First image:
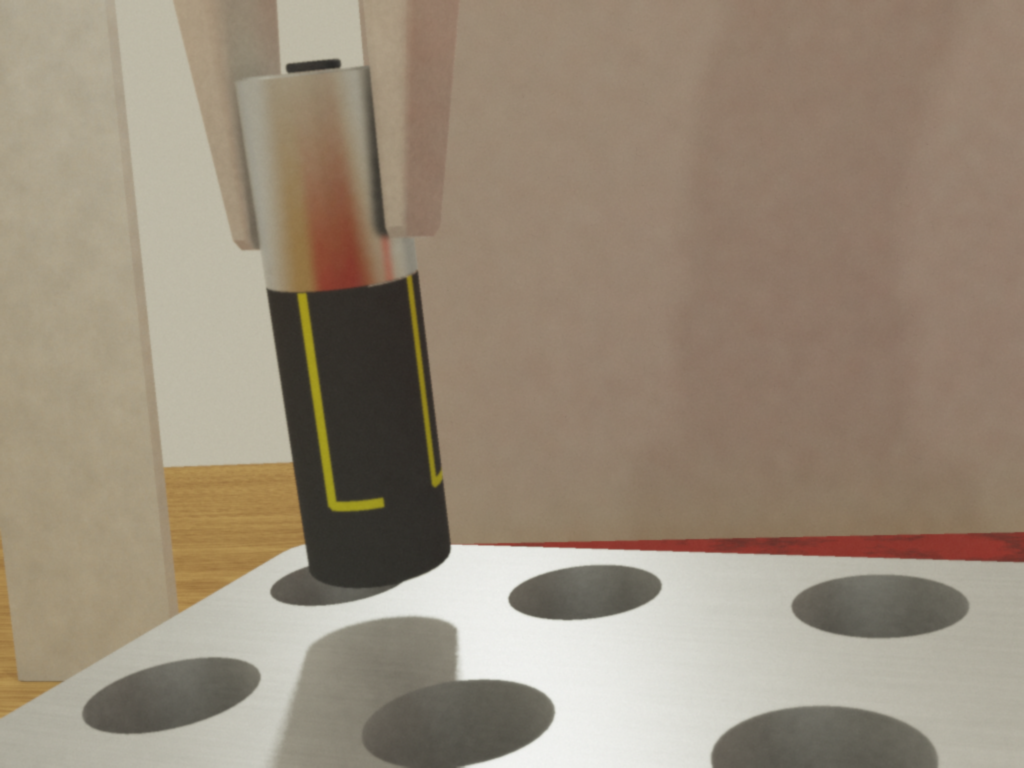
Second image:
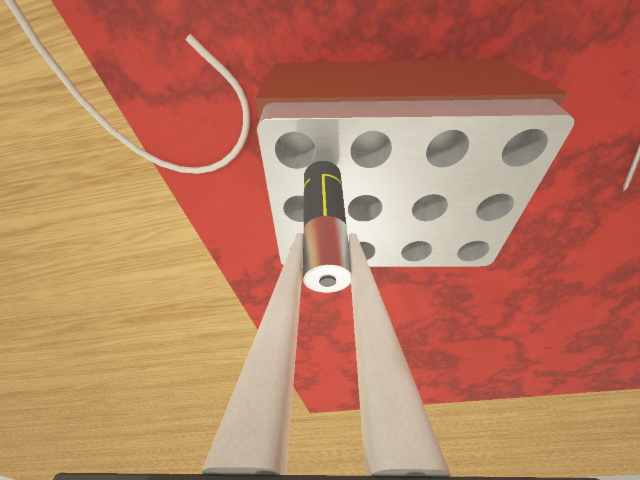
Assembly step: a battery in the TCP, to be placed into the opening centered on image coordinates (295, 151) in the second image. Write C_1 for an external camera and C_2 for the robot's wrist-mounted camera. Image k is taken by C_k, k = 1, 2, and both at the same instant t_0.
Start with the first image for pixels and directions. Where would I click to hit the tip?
(380, 559)

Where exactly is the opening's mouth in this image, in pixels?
(341, 579)

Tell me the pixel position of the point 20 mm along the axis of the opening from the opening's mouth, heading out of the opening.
(324, 459)

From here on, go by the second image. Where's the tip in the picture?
(322, 176)

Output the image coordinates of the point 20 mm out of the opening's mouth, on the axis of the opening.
(292, 171)

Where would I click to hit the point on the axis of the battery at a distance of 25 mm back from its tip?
(324, 206)

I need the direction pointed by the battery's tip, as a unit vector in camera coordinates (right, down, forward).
[-0.03, -0.77, 0.63]

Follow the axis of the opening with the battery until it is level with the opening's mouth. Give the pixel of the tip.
(322, 168)

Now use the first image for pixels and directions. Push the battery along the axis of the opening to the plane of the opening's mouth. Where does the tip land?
(387, 610)

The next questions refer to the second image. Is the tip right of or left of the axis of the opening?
right

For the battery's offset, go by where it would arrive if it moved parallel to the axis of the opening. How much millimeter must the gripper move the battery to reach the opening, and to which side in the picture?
16.1 mm to the left

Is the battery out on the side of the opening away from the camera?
Yes

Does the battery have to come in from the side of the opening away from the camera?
Yes

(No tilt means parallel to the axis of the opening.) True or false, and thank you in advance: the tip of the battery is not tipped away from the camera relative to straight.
True

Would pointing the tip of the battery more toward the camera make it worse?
Yes

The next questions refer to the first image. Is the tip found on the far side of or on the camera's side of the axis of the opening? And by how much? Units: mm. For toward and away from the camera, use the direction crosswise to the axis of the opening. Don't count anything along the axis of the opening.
camera's side, 17.5 mm
